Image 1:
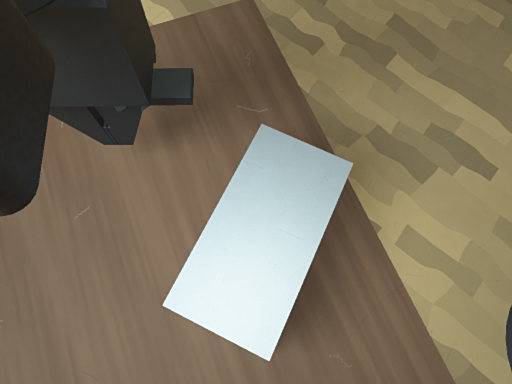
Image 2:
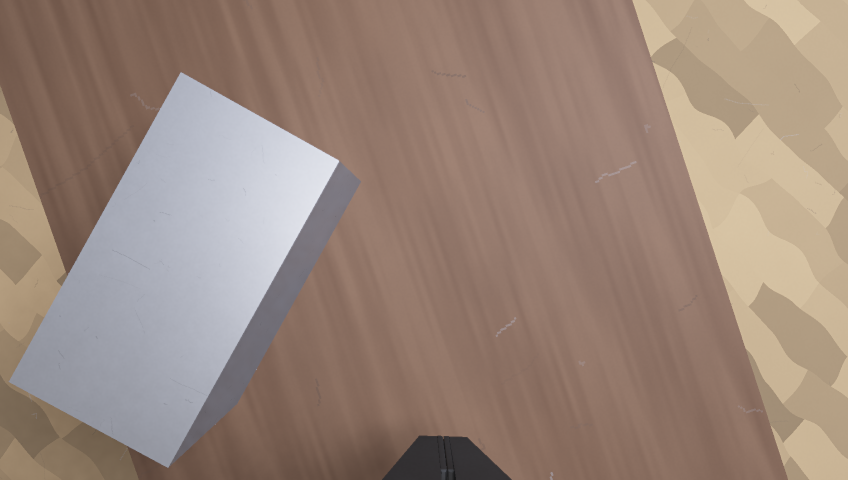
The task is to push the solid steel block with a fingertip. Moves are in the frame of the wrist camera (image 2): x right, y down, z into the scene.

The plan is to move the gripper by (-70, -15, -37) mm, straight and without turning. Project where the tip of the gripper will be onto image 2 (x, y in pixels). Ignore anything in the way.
(133, 465)

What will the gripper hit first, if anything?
Nothing
